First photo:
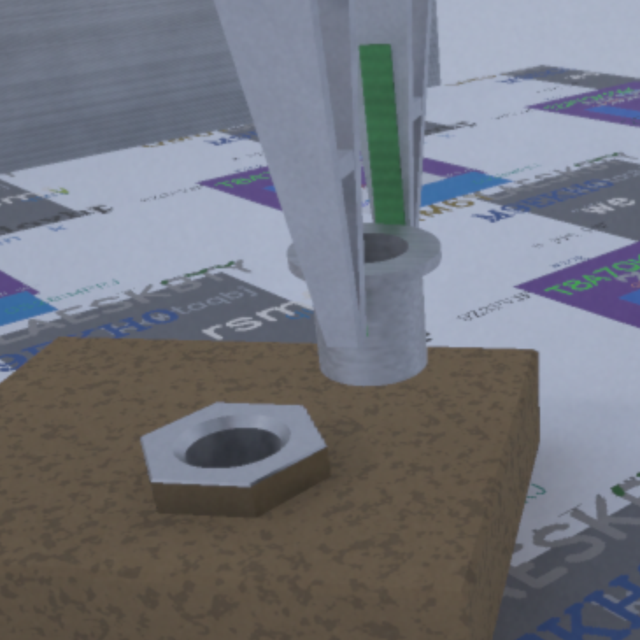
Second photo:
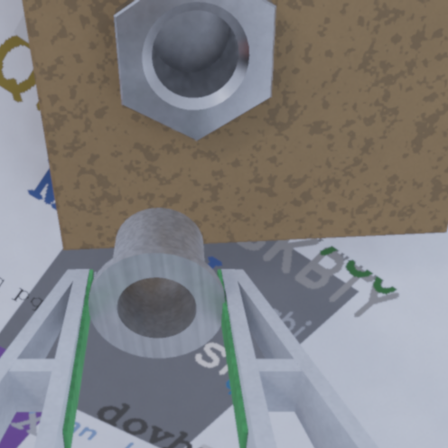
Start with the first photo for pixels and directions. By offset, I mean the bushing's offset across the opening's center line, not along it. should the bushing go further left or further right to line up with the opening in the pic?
further left

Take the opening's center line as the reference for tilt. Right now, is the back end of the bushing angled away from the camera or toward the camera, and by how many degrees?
Toward the camera, 2 degrees

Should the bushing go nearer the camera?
No

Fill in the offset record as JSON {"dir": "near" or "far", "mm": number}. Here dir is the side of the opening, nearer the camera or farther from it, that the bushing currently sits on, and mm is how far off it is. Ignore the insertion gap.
{"dir": "near", "mm": 19.9}

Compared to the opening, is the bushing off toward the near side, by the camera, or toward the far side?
Toward the near side, 19.9 mm.
